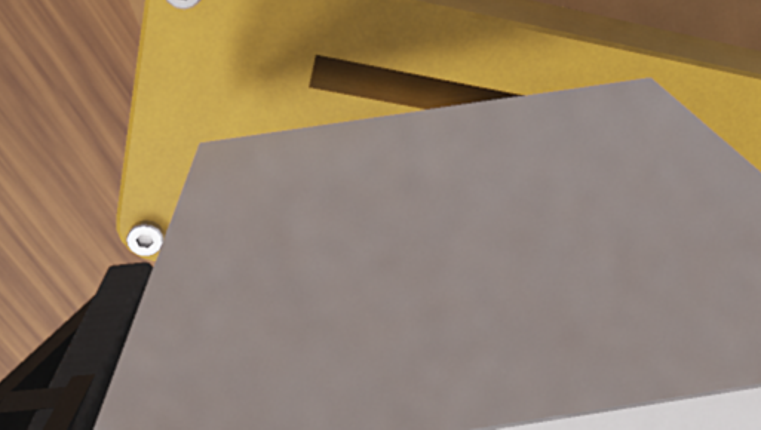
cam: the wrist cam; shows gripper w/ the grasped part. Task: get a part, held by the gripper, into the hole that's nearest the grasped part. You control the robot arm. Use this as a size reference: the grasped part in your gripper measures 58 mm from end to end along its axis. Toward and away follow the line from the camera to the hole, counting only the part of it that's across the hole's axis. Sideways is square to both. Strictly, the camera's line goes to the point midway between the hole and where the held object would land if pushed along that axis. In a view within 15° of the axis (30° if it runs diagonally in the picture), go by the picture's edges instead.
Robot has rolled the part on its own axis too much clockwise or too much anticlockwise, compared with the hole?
anticlockwise

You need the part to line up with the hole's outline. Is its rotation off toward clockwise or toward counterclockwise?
It's off toward counterclockwise.

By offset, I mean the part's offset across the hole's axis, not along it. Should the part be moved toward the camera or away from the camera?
away from the camera

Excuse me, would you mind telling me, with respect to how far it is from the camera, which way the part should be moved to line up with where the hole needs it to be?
Farther from the camera

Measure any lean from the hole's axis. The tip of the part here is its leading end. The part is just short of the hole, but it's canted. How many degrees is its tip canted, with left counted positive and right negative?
-2°

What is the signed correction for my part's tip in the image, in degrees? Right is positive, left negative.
-2°

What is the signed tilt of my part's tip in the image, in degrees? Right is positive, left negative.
2°

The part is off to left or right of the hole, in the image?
Left
